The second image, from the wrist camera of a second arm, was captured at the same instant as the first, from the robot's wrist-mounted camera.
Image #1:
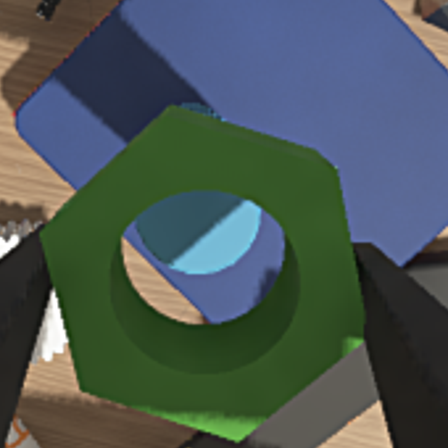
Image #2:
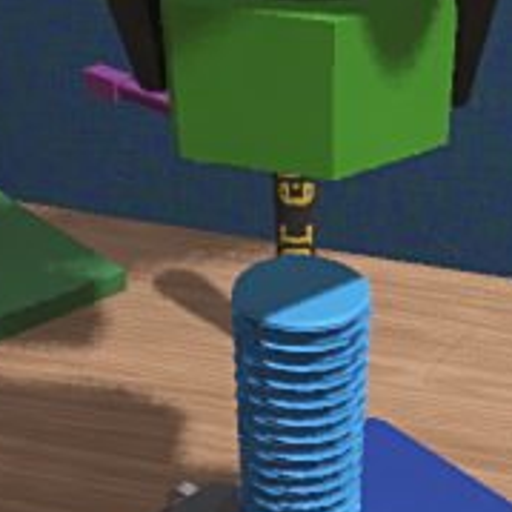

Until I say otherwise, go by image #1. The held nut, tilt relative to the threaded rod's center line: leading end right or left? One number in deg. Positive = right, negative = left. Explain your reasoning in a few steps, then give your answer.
Leading end at [202, 247]
20 mm back along its center line: [203, 283]
If it were straight, that would be at [207, 290]
The difference has a component of 3.7 px left
At about 7.78 px/mm, that's 3.7 / 7.78 = 0.5 mm
Its tail end leans asin(0.5 / 20) = 1° that way, so its leading end points right
Final answer: 1
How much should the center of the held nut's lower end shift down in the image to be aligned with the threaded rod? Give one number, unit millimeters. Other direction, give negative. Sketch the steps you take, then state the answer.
Leading end at [202, 247], threaded rod at [197, 214]
Gap along the axis ≈ 26.7 mm
Pushed straight on, it lands at [198, 206]
Its miss has a component of 7.9 px up in the image
Scale that way ≈ 5.3 px/mm
Offset = 7.9 / 5.3 = 1.5 mm
Final answer: 1.5
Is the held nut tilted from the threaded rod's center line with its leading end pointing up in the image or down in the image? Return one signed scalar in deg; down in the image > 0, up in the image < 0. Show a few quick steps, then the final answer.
Leading end at [202, 247]
20 mm back along its center line: [203, 283]
If it were straight, that would be at [207, 290]
The difference has a component of 6.2 px up in the image
At about 7.37 px/mm, that's 6.2 / 7.37 = 0.8 mm
Its tail end leans asin(0.8 / 20) = 2° that way, so its leading end points down in the image
Final answer: 2
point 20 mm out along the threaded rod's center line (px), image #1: [200, 244]
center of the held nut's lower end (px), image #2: [304, 125]
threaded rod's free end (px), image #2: [302, 286]
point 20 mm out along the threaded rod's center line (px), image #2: [302, 172]
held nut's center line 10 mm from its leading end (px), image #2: [303, 56]
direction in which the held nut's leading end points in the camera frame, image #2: [-0.04, 0.79, 0.62]
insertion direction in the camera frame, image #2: [-0.06, 0.76, 0.65]
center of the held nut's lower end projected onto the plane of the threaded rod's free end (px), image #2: [303, 282]
